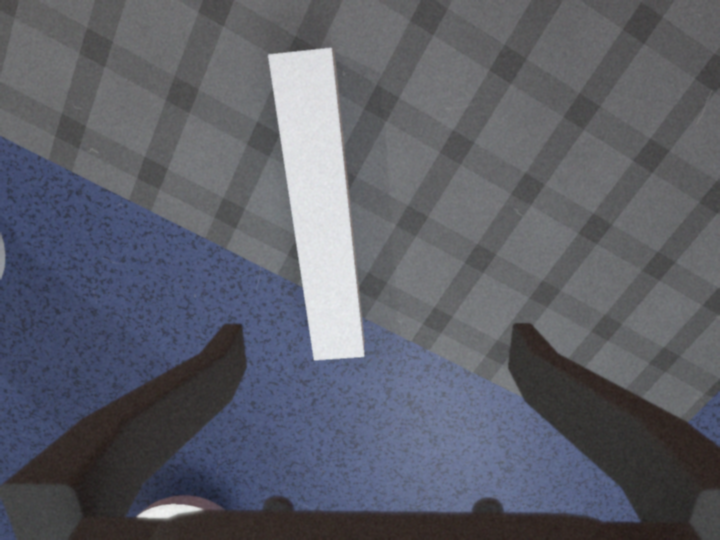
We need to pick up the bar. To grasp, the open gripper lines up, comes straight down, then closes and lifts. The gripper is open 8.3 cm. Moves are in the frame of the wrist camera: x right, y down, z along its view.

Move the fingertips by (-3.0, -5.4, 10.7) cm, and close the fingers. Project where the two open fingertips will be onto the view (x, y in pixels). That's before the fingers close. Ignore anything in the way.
(237, 215) and (390, 215)

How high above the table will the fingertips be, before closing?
0.7 cm

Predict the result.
It's held firmly, and lifts cleanly.
